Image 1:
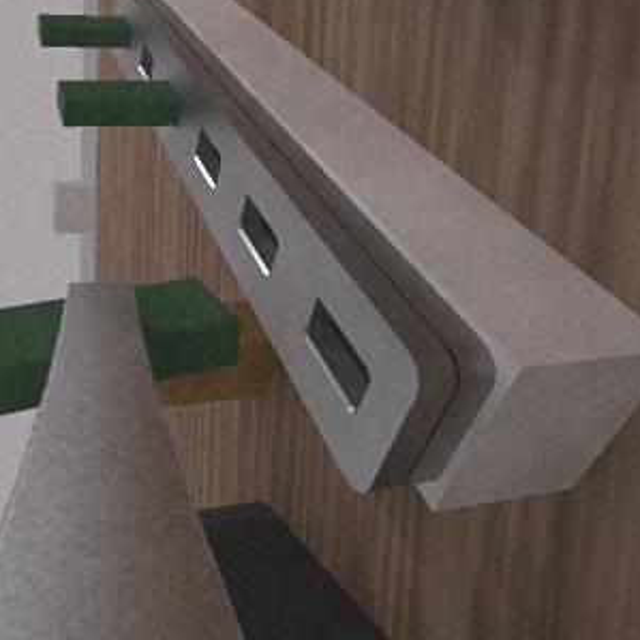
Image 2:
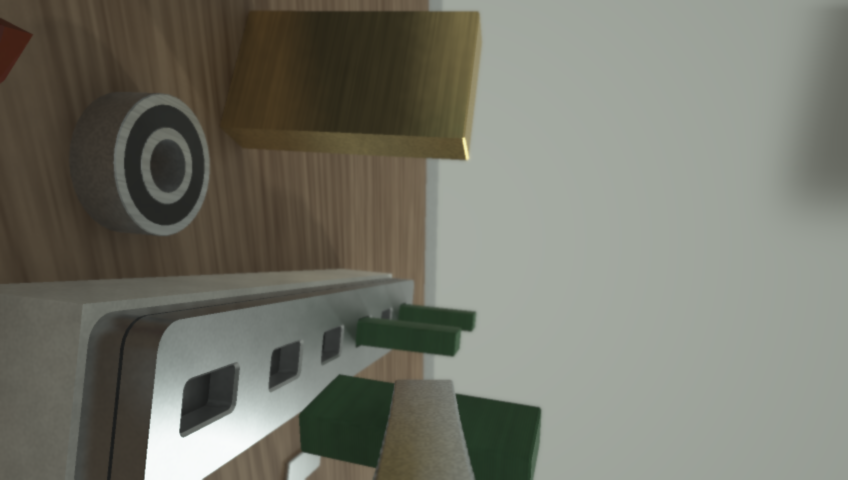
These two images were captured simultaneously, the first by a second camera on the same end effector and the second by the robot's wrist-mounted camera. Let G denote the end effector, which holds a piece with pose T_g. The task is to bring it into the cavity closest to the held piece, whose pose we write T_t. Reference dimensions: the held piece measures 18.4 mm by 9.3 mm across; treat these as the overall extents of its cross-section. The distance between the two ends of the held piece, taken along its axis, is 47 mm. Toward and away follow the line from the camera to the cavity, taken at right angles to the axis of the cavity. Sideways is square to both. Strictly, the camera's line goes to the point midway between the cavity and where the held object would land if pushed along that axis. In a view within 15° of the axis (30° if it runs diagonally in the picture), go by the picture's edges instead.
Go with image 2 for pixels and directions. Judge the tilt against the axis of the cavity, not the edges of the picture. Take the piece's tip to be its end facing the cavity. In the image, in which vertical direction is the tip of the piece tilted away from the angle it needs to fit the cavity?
Up
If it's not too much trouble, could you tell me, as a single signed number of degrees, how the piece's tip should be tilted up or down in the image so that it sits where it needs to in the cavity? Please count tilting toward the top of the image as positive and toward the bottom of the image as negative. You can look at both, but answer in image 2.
-2°
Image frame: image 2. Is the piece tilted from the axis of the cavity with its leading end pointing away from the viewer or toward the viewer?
away
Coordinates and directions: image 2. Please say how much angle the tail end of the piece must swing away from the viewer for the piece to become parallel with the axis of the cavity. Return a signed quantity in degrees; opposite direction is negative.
6
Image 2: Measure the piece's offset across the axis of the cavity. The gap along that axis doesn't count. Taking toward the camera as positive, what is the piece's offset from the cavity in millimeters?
-9.0 mm
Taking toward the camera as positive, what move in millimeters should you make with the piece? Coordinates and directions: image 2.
9.0 mm
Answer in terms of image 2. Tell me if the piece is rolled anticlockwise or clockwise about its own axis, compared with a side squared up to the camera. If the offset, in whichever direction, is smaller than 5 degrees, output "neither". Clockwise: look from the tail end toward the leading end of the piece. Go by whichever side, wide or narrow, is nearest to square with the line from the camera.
anticlockwise
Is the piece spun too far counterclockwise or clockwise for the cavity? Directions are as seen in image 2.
Counterclockwise
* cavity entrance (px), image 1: x=332, y=351
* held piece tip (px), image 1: x=216, y=317
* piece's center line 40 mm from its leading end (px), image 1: x=13, y=355
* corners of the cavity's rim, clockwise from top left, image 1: x=314, y=295, x=369, y=375, x=352, y=413, x=302, y=331
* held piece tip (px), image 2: x=320, y=410
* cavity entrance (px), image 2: x=212, y=397
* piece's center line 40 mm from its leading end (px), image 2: x=501, y=444
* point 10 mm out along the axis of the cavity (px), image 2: x=255, y=403
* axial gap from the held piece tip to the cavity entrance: 21.1 mm
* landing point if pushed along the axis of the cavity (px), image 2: x=233, y=397
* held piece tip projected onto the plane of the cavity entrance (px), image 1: x=313, y=309
